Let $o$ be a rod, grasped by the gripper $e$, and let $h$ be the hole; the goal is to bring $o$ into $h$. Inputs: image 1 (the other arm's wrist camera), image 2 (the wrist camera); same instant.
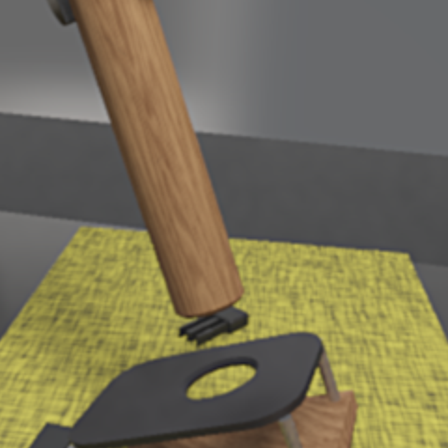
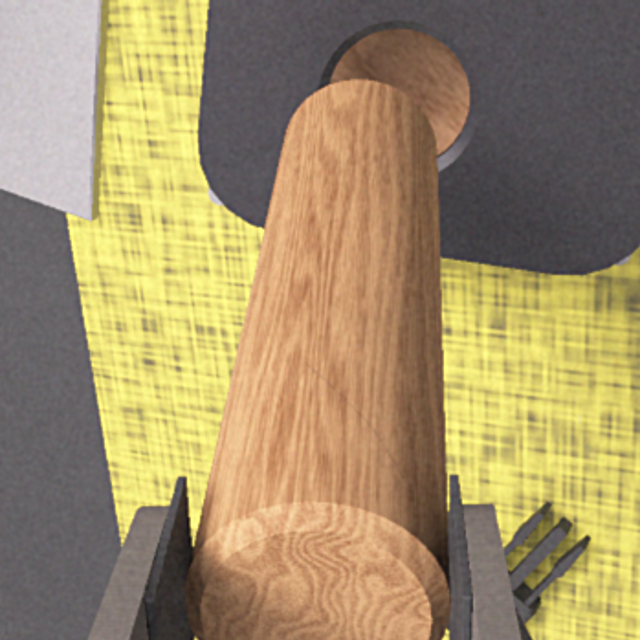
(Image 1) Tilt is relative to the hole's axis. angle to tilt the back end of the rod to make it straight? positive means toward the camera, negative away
+3°
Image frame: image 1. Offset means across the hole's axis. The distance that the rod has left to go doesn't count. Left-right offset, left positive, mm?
-6.6 mm
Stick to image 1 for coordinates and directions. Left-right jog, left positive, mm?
6.6 mm
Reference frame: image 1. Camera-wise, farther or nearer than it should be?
Nearer
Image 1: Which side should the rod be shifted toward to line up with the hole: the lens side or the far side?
the far side
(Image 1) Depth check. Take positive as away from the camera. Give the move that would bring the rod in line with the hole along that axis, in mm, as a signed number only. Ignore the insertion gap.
+2.2
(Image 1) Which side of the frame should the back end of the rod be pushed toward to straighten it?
Left
